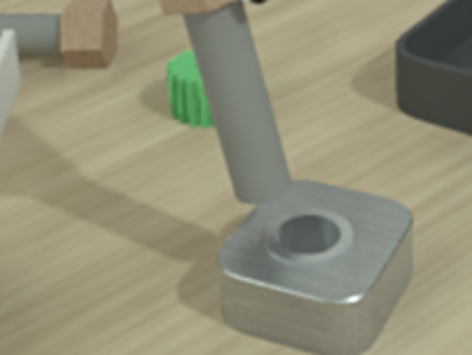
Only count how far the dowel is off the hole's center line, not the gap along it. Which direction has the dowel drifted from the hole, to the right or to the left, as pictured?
It has drifted to the left.

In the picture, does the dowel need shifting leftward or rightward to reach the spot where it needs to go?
It needs shifting rightward.

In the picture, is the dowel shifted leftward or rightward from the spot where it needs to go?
It's shifted leftward.

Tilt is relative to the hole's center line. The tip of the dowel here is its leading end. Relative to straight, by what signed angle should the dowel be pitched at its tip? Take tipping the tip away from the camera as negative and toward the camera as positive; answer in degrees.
-5.1°

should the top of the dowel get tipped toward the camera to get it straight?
yes

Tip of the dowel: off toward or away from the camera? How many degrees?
Toward, 5.1°

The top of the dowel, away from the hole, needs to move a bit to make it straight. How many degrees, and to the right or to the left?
10.7° to the right

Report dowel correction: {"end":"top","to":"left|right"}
{"end":"top","to":"right"}

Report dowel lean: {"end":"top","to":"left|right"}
{"end":"top","to":"left"}

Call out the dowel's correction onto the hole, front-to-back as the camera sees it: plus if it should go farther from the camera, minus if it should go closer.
-5 mm
